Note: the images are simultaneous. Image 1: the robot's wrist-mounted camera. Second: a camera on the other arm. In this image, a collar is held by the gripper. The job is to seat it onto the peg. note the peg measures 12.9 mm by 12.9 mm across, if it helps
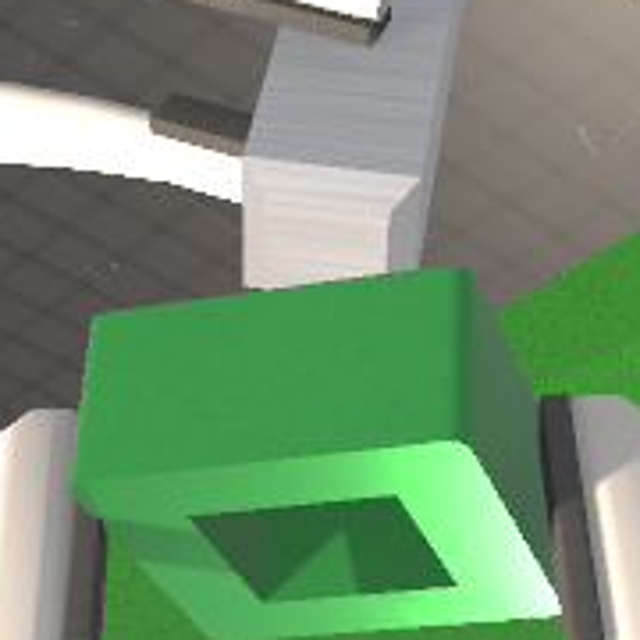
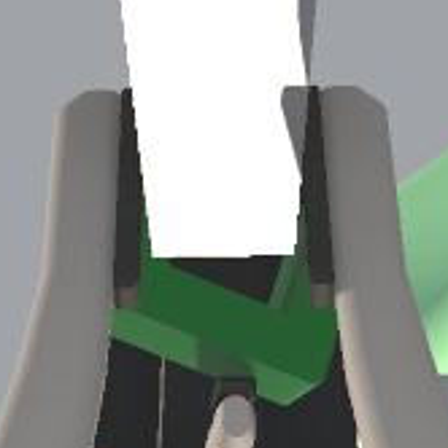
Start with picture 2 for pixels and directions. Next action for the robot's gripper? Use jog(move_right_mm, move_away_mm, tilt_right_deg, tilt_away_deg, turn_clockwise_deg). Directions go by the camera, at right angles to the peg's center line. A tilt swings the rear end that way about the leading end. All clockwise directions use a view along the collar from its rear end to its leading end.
jog(-2.5, -3.0, 14, -6, 19)

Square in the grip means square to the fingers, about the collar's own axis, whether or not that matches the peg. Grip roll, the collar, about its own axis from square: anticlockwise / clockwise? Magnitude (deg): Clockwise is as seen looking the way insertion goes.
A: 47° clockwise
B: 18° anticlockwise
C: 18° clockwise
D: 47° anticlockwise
B
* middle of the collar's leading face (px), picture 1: [335, 384]
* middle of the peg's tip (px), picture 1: [325, 252]
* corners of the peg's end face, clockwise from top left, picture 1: [265, 198], [389, 213], [383, 303], [264, 288]
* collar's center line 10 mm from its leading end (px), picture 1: [327, 523]
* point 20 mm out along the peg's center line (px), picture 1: [278, 459]
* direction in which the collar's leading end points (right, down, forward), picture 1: [0.06, -0.82, 0.58]
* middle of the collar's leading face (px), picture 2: [247, 230]
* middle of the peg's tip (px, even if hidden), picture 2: [222, 198]
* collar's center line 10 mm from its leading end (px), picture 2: [224, 255]
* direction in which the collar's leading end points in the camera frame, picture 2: [0.23, -0.46, -0.85]
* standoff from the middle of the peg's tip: 15.2 mm
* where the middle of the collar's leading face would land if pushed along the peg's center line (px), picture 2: [248, 170]
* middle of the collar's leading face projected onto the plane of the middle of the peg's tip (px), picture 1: [366, 231]

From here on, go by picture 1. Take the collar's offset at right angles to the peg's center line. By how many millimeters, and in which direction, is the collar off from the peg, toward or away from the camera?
2.9 mm toward the camera

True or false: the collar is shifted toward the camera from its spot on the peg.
True
